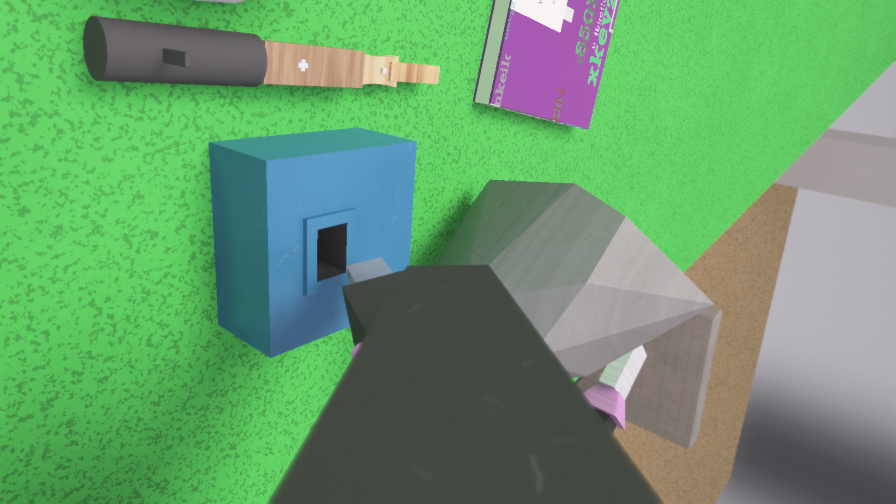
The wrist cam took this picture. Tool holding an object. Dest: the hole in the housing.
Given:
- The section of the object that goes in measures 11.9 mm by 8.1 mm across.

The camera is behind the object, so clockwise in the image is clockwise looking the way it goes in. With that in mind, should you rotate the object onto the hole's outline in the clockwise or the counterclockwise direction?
Rotate it in the clockwise direction.
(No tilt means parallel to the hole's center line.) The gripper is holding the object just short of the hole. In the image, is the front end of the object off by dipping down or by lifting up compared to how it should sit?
up
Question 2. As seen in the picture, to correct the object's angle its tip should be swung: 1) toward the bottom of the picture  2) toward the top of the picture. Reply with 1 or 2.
1
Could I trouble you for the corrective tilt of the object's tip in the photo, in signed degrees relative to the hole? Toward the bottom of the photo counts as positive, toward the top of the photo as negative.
+13°
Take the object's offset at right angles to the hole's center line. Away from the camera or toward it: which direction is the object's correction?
Toward the camera.
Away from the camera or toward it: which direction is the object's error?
Away from the camera.
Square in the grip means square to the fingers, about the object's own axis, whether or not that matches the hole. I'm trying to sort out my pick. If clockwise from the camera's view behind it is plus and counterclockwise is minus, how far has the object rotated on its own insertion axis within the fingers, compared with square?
-4°
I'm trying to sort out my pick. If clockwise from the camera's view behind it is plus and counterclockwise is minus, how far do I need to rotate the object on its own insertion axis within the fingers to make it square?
4°
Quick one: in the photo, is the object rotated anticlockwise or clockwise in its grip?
It's rotated anticlockwise in its grip.
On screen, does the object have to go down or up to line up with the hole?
Up
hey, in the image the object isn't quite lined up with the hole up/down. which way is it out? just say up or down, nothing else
down
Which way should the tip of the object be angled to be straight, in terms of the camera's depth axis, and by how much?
Toward the camera, 27°
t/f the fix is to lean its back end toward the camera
false
